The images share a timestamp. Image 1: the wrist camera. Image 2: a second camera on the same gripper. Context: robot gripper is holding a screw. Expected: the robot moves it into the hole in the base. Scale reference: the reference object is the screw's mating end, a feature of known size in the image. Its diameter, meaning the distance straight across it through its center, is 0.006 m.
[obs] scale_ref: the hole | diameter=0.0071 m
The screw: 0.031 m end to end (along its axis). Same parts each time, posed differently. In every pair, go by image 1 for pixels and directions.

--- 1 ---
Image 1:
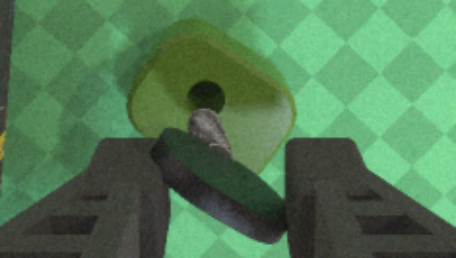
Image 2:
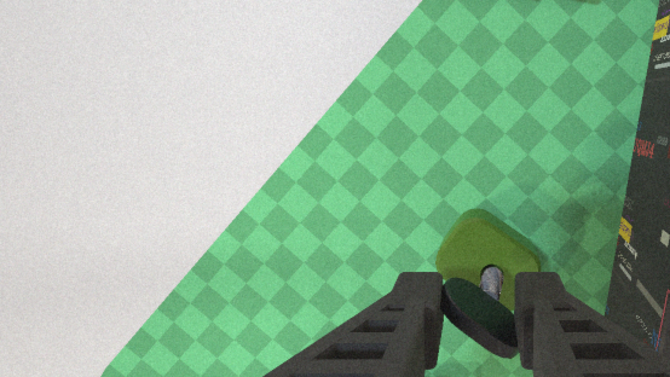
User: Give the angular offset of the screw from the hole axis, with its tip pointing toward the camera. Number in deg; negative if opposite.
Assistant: 0
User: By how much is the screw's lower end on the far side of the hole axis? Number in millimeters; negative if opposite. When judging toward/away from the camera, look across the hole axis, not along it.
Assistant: 2
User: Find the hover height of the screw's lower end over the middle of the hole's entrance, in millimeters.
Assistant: 6 mm

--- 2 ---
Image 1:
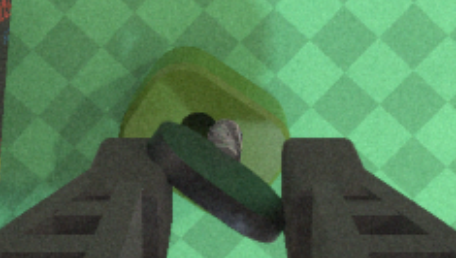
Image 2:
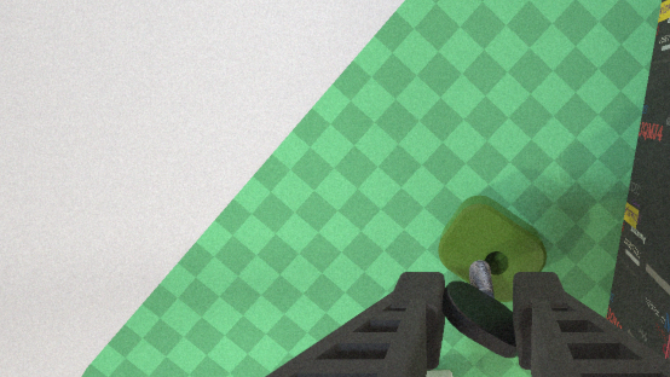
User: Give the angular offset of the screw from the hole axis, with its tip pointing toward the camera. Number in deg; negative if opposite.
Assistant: -6
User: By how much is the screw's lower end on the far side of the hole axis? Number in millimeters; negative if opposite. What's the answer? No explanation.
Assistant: -1
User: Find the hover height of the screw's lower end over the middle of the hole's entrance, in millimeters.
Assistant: 3 mm

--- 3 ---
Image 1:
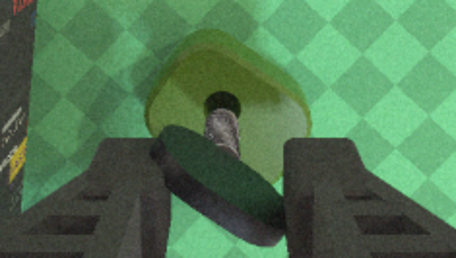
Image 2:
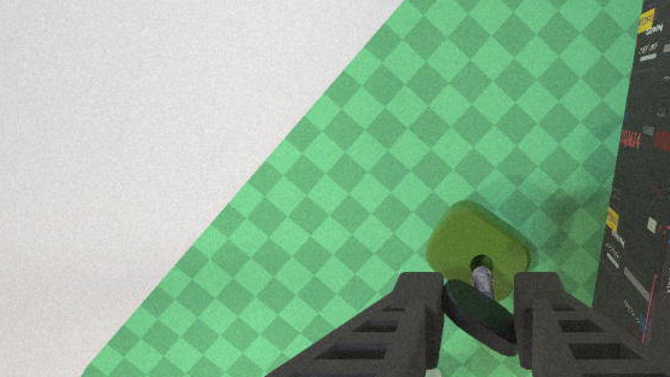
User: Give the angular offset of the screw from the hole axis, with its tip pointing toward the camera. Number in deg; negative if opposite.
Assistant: 0
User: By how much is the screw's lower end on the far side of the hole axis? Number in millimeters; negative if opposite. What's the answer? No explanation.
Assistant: 0
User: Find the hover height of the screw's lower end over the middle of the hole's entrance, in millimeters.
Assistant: 8 mm

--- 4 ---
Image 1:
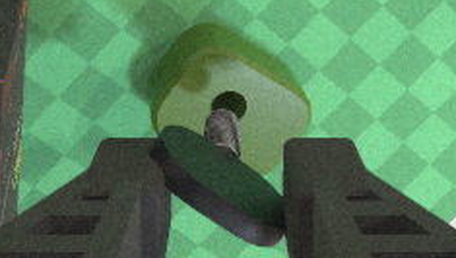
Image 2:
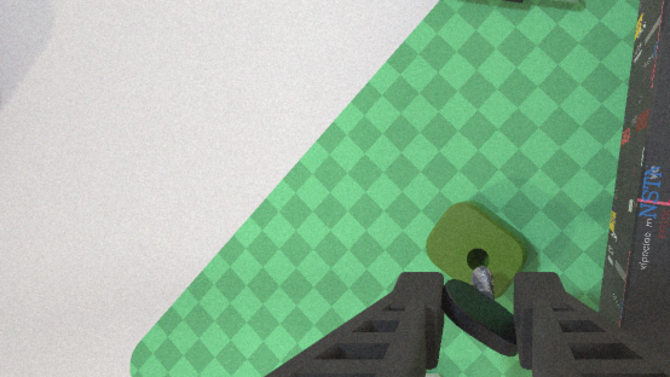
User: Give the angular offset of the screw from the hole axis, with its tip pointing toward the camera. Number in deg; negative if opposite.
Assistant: -12
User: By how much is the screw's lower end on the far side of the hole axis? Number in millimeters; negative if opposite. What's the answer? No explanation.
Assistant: -3
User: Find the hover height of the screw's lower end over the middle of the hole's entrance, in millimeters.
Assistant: 10 mm

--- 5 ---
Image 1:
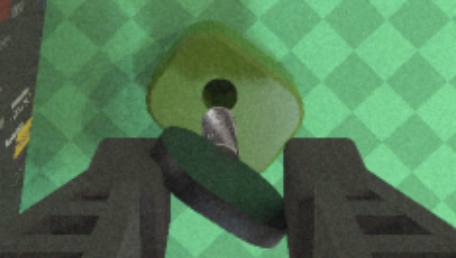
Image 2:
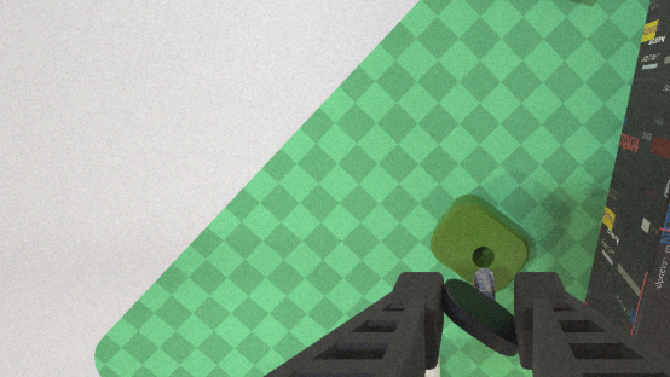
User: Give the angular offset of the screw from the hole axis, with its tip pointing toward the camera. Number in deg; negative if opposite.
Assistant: 2
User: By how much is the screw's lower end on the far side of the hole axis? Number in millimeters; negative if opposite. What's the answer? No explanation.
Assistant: 0
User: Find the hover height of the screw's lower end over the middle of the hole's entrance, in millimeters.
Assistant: 15 mm
